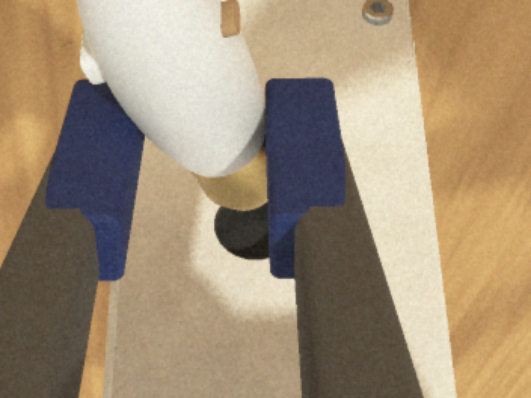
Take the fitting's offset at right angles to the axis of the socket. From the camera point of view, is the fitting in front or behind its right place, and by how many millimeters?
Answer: In front, 9 mm
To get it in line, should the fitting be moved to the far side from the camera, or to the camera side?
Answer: To the far side from the camera, 9 mm.
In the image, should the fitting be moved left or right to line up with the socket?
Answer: Right
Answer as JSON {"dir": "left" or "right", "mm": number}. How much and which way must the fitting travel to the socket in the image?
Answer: {"dir": "right", "mm": 1}
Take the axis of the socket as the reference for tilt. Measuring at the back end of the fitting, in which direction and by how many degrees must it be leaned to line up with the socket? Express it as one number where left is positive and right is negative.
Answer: -19°
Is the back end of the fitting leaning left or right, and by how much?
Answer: Left, 19°
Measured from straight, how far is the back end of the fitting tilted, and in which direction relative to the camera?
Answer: 2°, away from the camera
